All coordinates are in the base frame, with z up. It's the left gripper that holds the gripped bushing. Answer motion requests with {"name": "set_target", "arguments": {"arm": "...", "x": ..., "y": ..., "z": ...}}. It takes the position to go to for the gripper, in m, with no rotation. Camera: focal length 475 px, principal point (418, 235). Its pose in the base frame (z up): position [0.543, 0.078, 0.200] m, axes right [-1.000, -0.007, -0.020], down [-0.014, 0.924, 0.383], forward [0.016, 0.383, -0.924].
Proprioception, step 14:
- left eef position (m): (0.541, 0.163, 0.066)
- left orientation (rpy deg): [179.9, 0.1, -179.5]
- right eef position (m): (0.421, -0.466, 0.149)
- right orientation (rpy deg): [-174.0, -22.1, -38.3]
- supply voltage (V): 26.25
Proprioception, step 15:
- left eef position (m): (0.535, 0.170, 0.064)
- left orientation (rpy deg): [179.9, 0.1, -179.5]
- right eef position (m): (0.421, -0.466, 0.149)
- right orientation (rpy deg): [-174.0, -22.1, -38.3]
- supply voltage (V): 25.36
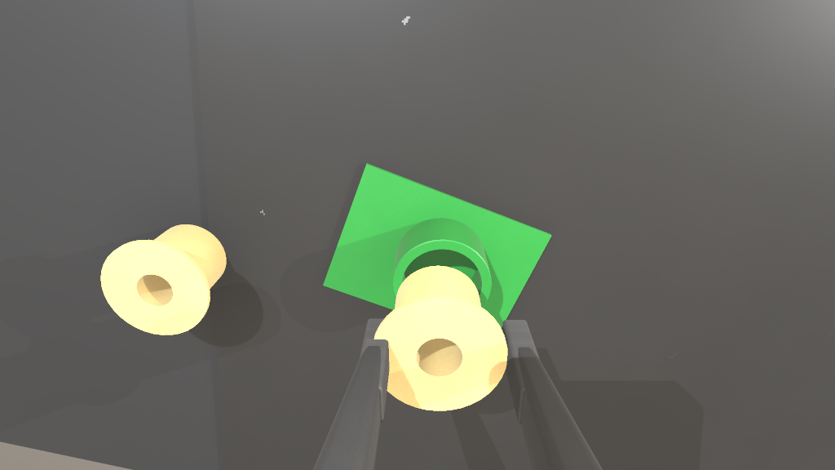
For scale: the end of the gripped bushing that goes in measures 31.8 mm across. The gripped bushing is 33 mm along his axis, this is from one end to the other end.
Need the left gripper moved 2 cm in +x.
{"name": "set_target", "arguments": {"arm": "left", "x": 0.555, "y": 0.170, "z": 0.064}}

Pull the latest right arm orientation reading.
[-174.0, -22.1, -38.3]
